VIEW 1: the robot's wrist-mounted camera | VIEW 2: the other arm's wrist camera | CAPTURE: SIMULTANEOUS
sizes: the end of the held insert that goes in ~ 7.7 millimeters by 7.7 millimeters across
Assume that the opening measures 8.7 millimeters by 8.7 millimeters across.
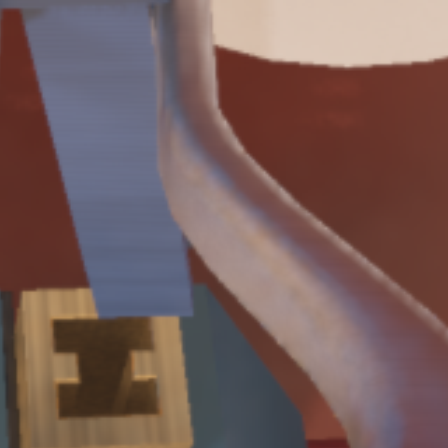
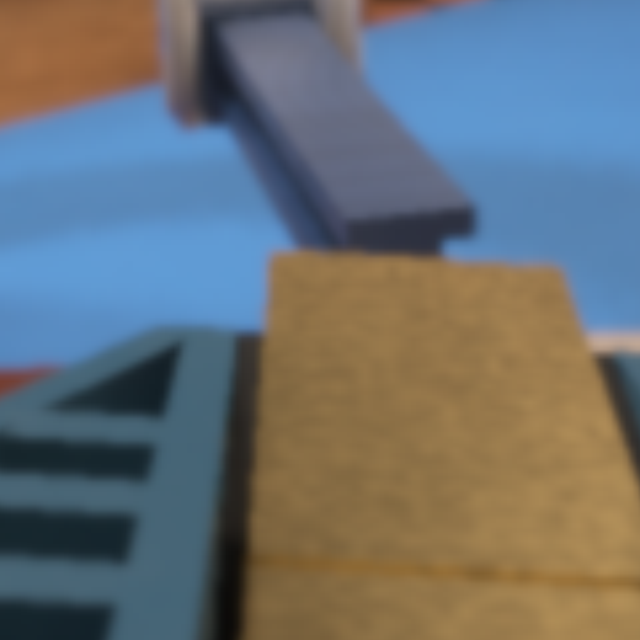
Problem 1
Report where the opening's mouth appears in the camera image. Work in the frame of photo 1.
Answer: (105, 364)

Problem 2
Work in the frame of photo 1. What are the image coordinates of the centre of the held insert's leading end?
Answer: (145, 270)

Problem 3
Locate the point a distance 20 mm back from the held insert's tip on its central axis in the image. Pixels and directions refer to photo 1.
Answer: (123, 156)

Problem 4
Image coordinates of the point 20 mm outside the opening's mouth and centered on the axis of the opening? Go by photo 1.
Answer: (132, 268)

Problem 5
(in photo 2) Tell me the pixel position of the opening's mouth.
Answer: (404, 391)

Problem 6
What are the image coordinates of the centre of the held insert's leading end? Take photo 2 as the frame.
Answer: (413, 274)

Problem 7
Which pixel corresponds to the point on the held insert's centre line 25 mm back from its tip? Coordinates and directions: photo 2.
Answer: (322, 148)

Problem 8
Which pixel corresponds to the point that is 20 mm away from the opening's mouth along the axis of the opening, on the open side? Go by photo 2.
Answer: (389, 252)

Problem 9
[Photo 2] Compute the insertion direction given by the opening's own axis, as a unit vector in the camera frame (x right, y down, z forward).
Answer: [-0.05, 0.28, -0.96]

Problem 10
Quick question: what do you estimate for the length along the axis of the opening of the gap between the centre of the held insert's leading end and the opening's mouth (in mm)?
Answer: 18.1

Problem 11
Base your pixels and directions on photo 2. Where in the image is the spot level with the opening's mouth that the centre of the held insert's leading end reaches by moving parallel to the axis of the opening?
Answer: (431, 405)

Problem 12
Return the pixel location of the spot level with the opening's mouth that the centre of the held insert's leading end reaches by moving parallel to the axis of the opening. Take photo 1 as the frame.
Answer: (119, 357)

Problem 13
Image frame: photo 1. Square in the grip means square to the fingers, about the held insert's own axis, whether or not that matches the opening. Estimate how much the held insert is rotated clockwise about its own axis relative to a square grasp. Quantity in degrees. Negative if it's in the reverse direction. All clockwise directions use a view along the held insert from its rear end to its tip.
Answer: 0

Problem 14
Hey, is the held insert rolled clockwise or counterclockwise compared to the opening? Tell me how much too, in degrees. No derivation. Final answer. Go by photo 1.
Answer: 6° clockwise

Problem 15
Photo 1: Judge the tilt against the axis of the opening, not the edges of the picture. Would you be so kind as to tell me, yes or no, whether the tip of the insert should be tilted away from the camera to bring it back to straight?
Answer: No

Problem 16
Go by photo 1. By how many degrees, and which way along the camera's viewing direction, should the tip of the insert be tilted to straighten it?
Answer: 4° toward the camera

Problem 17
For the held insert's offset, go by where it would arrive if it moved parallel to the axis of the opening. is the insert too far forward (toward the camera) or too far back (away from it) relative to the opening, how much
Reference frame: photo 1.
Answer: too far back, 1.1 mm

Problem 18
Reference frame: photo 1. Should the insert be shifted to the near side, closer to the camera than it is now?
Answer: Yes
